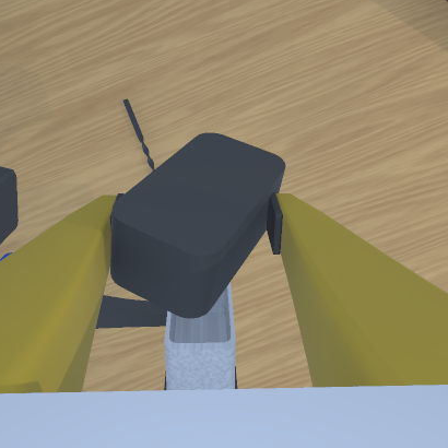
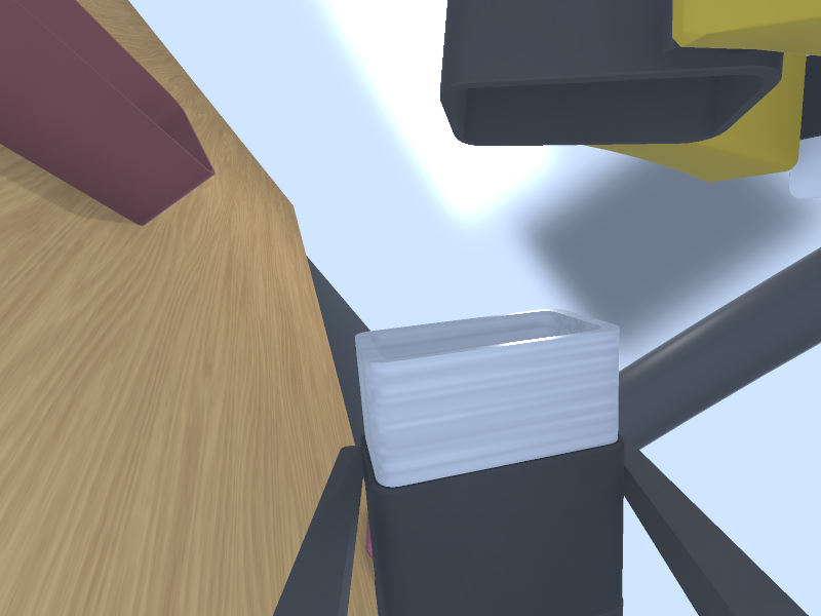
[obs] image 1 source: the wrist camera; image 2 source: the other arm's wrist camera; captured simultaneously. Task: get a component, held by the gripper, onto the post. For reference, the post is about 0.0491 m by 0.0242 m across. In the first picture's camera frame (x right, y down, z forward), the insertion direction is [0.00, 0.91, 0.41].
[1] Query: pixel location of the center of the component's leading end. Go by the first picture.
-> [198, 243]
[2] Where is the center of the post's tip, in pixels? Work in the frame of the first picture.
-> [200, 303]
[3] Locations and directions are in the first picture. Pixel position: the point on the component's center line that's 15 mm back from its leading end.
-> [204, 203]
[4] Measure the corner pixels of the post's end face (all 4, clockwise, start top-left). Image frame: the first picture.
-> [171, 267], [229, 266], [236, 348], [163, 349]
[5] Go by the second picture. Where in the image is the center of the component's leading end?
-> [585, 116]
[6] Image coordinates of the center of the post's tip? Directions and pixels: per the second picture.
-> [479, 330]
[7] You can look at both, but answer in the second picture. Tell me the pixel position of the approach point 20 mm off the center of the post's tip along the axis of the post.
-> [475, 230]
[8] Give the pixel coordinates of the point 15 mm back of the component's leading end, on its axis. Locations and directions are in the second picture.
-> [592, 39]
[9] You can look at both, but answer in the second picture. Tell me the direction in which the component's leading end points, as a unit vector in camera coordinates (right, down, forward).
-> [-0.08, 1.00, 0.01]
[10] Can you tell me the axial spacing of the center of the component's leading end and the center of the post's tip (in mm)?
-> 40
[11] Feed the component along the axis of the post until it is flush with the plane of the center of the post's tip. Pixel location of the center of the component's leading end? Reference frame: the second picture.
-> [586, 316]
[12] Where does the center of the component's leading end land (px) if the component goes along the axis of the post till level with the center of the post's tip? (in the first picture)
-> [199, 348]
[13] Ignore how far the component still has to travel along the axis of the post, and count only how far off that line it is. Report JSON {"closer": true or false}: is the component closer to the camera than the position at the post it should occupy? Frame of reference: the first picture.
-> {"closer": true}
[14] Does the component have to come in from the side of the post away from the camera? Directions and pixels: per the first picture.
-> No
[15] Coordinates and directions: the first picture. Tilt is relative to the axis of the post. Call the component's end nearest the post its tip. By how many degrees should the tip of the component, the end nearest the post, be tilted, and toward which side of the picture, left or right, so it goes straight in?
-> 7.5° to the right
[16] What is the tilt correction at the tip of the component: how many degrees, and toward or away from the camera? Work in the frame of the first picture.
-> 11.2° toward the camera
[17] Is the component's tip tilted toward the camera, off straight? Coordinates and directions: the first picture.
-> No.
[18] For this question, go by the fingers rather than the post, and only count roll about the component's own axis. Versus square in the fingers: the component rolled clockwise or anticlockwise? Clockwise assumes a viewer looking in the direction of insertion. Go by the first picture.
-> clockwise
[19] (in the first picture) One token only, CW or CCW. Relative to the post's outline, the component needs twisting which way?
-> CCW
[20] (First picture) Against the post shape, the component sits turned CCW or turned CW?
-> CW
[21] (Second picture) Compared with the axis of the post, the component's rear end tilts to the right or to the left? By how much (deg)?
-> 6.1° right
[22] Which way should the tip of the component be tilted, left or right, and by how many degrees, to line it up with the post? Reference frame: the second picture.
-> Right, 6.1 degrees
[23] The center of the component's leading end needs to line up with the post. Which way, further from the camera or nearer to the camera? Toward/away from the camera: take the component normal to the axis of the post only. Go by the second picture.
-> nearer
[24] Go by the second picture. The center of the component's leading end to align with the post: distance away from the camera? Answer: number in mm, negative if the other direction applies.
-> -11
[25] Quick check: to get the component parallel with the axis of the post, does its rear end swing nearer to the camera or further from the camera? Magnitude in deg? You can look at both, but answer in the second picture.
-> 12.0° nearer
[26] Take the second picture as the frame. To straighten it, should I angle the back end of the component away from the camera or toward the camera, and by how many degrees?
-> Toward the camera, 12.0 degrees
